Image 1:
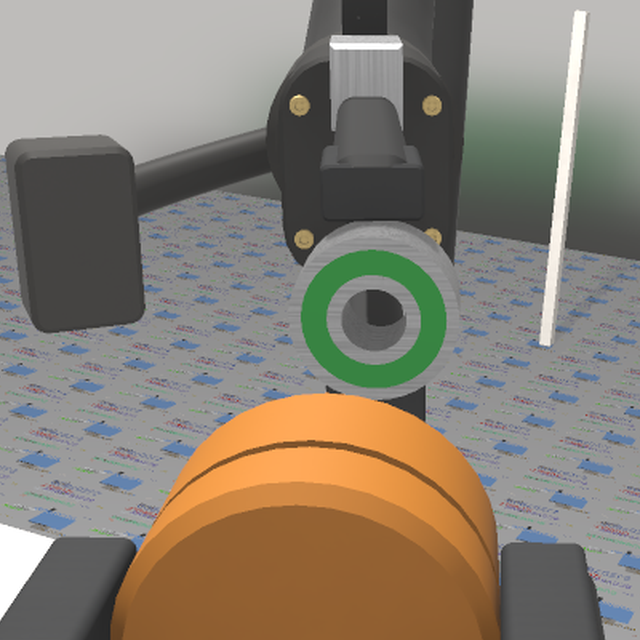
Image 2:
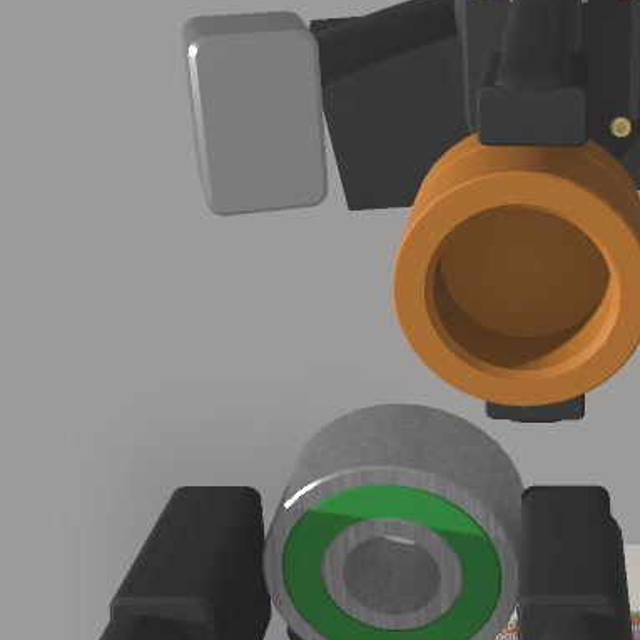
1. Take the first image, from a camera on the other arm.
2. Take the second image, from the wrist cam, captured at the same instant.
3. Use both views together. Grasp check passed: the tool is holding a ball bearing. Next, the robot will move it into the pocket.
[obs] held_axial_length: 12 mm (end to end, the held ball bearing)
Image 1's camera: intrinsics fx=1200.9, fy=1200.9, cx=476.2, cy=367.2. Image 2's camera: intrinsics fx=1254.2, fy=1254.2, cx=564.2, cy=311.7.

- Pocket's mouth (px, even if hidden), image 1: x=332, y=545
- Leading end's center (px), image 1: x=373, y=320
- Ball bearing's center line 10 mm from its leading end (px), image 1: x=378, y=300
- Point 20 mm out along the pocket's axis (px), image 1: x=349, y=471
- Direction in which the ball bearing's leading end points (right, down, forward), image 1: [0.00, 0.35, -0.94]
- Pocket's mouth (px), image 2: x=522, y=295
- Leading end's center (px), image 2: x=407, y=506
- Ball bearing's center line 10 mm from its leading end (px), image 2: x=394, y=563
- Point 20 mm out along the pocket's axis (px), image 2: x=514, y=361
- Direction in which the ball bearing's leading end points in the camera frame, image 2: [0.02, -0.45, 0.89]
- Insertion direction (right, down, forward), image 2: [0.02, -0.45, 0.89]
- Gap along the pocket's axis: 52.2 mm
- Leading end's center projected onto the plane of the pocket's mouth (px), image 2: x=453, y=299
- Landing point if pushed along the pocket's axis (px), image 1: x=335, y=466

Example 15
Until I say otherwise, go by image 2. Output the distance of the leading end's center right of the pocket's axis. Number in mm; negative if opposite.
-9.8

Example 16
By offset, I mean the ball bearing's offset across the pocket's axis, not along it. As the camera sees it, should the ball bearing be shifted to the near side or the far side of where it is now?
the near side

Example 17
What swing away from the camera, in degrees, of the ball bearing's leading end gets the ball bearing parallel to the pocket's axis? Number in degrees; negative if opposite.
0
